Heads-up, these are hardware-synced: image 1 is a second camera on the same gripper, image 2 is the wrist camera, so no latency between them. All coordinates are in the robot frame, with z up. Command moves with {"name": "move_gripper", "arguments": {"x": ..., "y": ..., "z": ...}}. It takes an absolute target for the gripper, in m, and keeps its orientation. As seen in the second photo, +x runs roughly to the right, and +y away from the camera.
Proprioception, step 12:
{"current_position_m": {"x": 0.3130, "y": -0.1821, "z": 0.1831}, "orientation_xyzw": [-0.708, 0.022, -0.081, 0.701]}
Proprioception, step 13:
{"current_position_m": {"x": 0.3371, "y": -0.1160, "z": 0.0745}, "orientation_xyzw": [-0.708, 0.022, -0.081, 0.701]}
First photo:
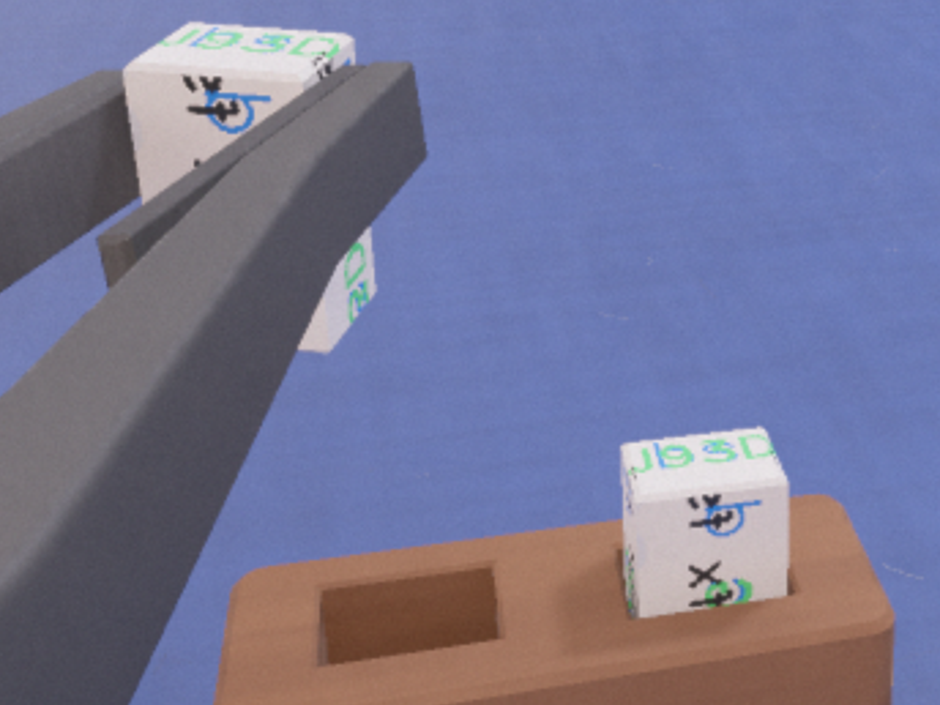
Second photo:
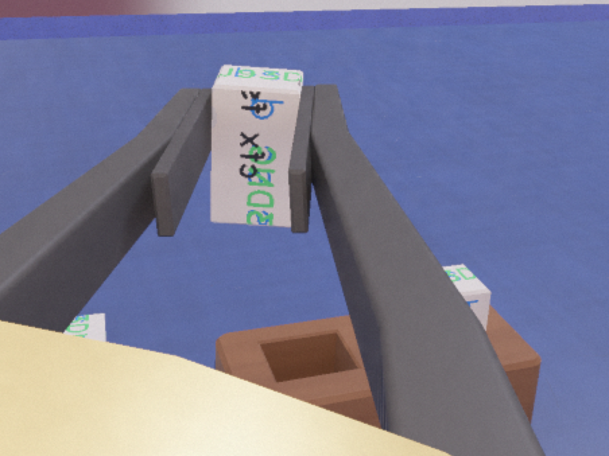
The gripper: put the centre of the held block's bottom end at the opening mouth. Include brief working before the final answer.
Now at {"x": 0.3371, "y": -0.1160, "z": 0.0745}
Move by {"x": 0.0114, "y": -0.0045, "z": -0.0307}
x: 0.3371 + 0.0114 = 0.3485
y: -0.1160 - 0.0045 = -0.1205
z: 0.0745 - 0.0307 = 0.0438
Answer: {"name": "move_gripper", "arguments": {"x": 0.3485, "y": -0.1205, "z": 0.0438}}

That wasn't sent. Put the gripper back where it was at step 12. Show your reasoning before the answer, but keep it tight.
Now at {"x": 0.3371, "y": -0.1160, "z": 0.0745}
Move by {"x": -0.0241, "y": -0.0661, "z": 0.1086}
x: 0.3371 - 0.0241 = 0.3130
y: -0.1160 - 0.0661 = -0.1821
z: 0.0745 + 0.1086 = 0.1831
Answer: {"name": "move_gripper", "arguments": {"x": 0.3130, "y": -0.1821, "z": 0.1831}}
